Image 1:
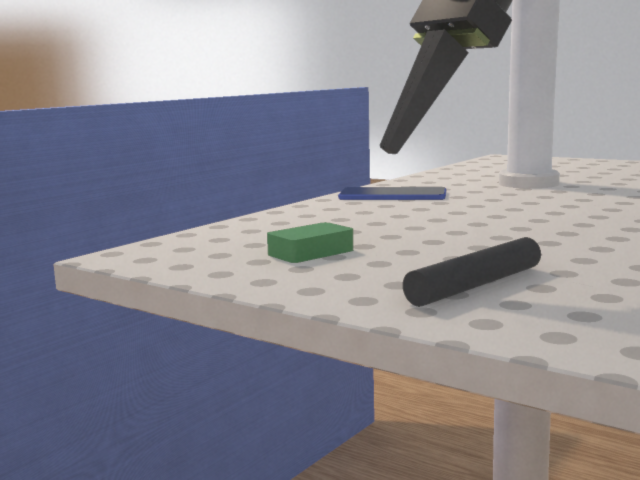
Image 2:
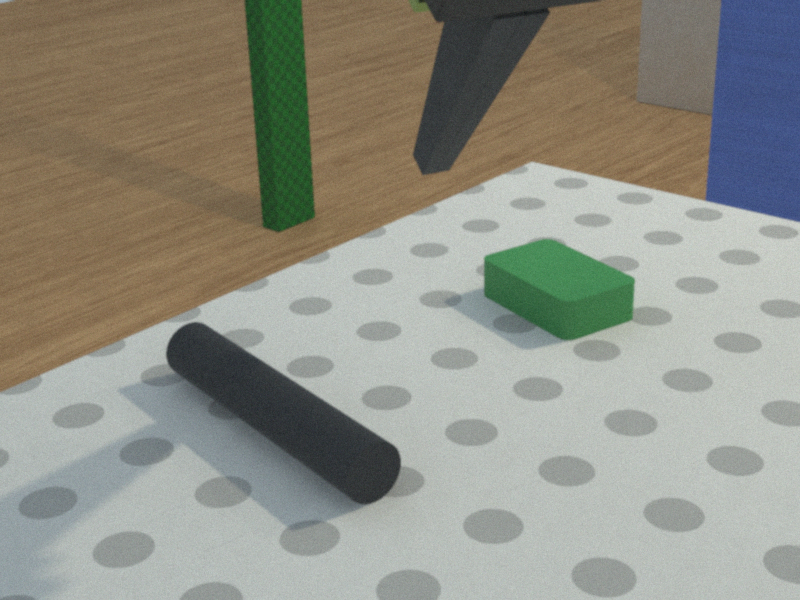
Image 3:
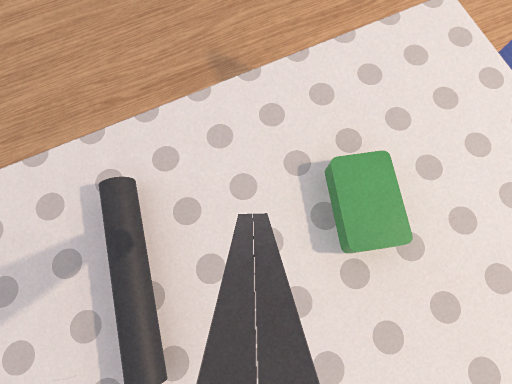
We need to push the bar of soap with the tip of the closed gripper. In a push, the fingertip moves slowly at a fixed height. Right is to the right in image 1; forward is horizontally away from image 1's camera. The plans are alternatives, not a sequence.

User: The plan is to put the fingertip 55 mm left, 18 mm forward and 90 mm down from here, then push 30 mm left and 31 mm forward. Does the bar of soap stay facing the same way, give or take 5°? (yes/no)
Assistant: no

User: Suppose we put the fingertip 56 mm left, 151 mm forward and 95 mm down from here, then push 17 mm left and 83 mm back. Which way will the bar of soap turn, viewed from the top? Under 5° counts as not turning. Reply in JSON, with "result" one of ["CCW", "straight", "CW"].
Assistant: {"result": "CW"}

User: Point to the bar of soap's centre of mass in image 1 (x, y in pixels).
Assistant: (310, 241)

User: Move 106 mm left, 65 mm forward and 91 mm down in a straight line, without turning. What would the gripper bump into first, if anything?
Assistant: The bar of soap

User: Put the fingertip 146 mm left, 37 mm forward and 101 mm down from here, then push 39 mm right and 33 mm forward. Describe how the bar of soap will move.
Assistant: It slides, and turns clockwise by about 20° (seen from above).

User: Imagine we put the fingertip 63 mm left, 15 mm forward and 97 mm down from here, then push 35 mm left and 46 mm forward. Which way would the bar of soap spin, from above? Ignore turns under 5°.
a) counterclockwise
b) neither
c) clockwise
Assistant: c

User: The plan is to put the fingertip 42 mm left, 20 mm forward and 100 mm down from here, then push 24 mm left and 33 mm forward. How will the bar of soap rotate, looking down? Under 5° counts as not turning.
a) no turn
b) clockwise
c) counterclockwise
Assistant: a

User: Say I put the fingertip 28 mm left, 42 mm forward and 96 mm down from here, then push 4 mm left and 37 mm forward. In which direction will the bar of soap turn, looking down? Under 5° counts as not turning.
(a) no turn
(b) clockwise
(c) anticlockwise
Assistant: c

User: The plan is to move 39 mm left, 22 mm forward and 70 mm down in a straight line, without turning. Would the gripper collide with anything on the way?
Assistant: No

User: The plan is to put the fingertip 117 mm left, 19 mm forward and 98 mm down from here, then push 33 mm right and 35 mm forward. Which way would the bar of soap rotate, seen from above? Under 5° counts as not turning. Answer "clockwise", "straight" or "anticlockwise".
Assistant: straight
